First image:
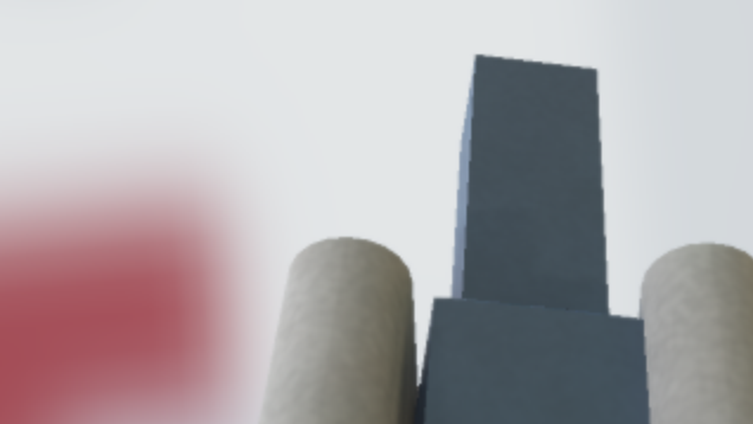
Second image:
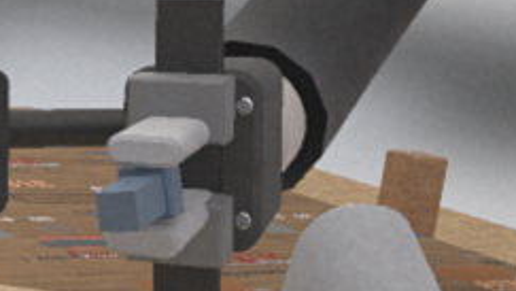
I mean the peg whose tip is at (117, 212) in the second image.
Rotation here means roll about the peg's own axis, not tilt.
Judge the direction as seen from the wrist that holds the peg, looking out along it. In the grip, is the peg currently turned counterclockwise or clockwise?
clockwise
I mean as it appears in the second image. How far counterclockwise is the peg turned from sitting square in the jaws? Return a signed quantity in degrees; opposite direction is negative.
+8
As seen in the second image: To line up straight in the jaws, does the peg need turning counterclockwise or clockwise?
clockwise
